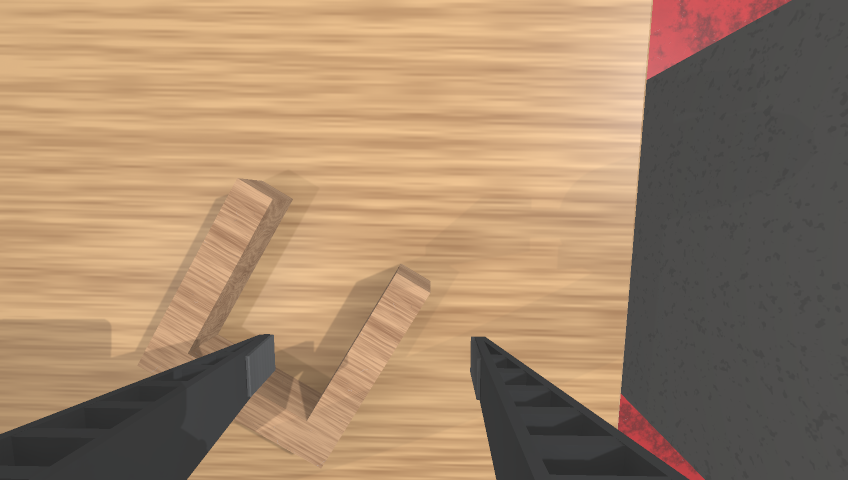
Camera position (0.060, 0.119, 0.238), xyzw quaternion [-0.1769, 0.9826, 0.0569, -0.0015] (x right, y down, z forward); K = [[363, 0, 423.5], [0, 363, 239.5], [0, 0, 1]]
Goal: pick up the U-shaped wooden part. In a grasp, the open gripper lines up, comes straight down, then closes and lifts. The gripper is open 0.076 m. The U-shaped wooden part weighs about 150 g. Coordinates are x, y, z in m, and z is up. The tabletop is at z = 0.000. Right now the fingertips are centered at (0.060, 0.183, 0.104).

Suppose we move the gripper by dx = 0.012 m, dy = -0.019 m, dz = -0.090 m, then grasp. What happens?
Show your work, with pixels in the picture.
Open fingertips: (326, 258) and (447, 259)
Their height above the table: 0.014 m
Way in: clear.
The fingers overlap it by 0.017 m from their tips.
They only catch its edge, so the first finger pushes it aside.
Answer: A finger catches its edge, and pushes it aside.
